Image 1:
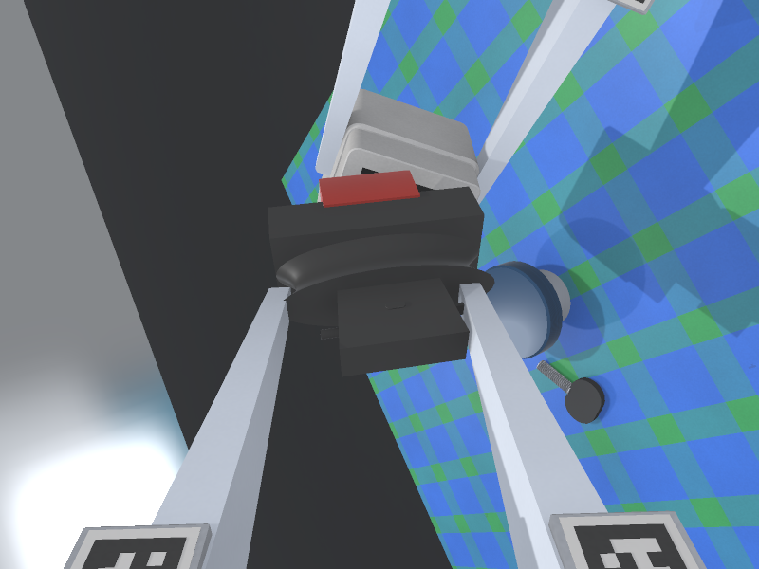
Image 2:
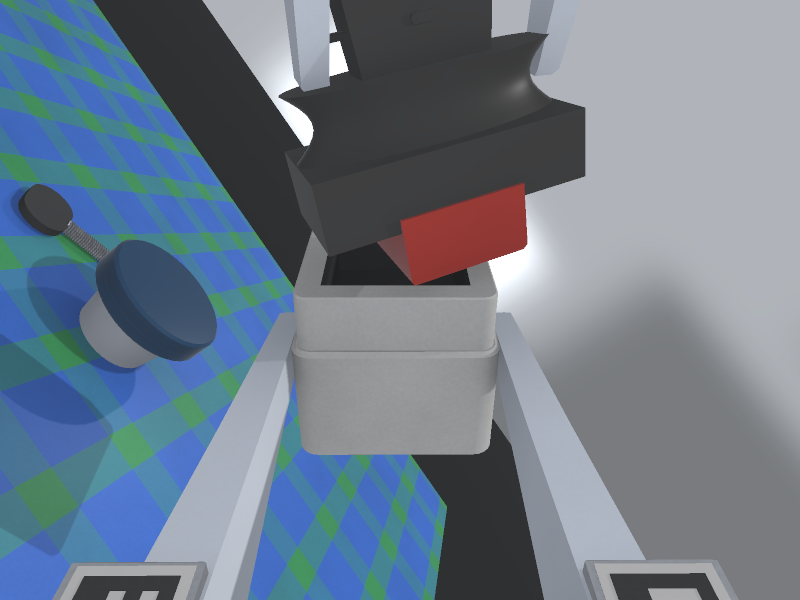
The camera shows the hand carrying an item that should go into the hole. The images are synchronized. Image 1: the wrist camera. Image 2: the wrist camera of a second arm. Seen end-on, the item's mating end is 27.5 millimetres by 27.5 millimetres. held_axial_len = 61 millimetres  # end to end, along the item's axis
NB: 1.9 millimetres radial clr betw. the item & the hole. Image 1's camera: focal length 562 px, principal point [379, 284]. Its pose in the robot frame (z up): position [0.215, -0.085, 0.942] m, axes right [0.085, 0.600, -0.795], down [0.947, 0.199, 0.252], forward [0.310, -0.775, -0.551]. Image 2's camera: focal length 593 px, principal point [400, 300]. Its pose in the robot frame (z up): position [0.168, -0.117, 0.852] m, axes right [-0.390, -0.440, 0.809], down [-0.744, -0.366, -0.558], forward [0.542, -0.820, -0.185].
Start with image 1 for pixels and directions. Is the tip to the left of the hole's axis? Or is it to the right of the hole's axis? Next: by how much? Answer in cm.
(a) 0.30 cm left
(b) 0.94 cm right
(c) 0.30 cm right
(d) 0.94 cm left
d

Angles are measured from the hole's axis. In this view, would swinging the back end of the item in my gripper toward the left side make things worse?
No

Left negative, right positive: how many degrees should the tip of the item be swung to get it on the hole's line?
10°

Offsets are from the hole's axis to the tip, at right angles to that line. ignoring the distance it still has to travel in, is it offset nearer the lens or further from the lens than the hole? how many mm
nearer the lens, 8.3 mm

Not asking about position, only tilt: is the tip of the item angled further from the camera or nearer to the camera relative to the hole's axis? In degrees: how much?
Nearer, 1°

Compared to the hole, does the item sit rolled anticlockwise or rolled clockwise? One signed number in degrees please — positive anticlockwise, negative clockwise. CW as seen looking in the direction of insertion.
20

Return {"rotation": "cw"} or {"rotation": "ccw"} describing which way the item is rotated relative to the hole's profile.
{"rotation": "ccw"}
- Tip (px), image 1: [365, 210]
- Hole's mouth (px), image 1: [394, 223]
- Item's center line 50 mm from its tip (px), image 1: [395, 321]
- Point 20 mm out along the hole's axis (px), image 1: [396, 261]
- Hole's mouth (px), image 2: [395, 253]
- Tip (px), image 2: [445, 244]
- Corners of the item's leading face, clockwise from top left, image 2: [375, 241], [470, 211], [523, 249], [414, 285]
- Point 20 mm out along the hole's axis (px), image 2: [395, 173]
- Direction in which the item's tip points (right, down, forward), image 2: [0.16, 0.84, 0.52]
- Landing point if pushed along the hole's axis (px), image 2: [444, 261]
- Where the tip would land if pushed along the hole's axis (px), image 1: [365, 203]

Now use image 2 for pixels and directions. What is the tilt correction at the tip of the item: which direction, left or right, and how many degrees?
Left, 9°

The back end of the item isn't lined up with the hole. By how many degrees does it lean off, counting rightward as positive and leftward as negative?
-9°

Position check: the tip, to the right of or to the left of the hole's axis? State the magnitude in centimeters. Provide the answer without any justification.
Right, 1.18 cm

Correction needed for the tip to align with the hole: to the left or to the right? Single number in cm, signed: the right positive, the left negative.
-1.18
